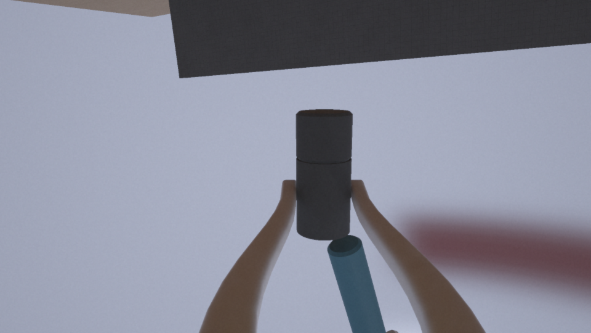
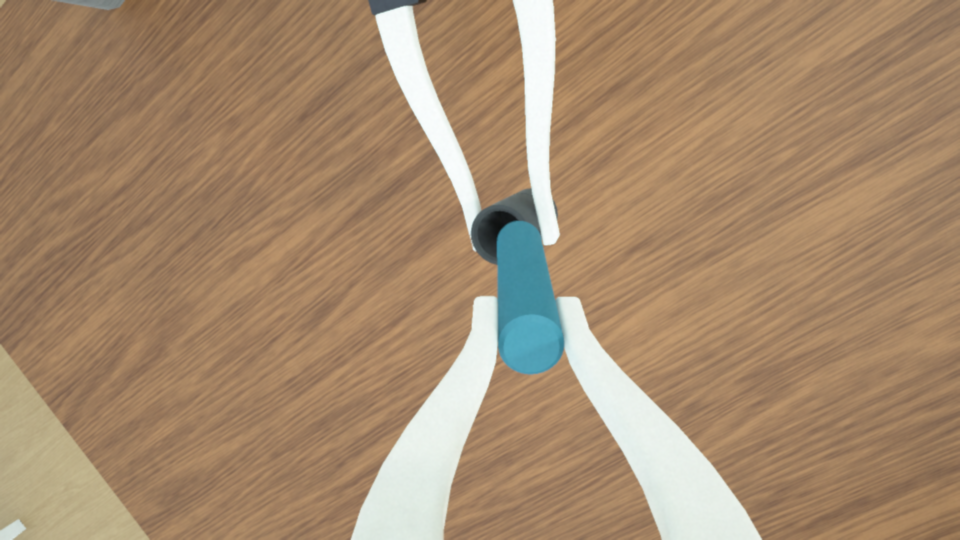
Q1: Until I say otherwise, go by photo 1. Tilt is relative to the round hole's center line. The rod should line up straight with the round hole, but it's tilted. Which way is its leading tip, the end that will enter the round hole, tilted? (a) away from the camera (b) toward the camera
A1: b

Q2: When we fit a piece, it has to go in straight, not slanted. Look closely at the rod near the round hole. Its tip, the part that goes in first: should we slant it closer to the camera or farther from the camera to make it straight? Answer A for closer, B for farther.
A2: B

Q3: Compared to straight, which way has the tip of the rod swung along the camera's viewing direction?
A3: Toward the camera

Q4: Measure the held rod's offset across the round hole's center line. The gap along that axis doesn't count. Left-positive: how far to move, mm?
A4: 8.1 mm

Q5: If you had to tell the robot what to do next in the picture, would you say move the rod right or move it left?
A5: I'd say move it left.

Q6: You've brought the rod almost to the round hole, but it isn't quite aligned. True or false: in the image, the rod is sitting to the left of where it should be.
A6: False

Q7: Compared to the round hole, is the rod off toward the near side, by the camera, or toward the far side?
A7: Toward the far side, 2.5 mm.

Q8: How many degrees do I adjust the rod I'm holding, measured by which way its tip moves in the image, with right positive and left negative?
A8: 14.9°

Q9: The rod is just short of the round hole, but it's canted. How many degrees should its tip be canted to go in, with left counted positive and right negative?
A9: -14.9°

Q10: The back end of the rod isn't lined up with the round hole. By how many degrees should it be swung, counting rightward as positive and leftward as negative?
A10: -14.9°
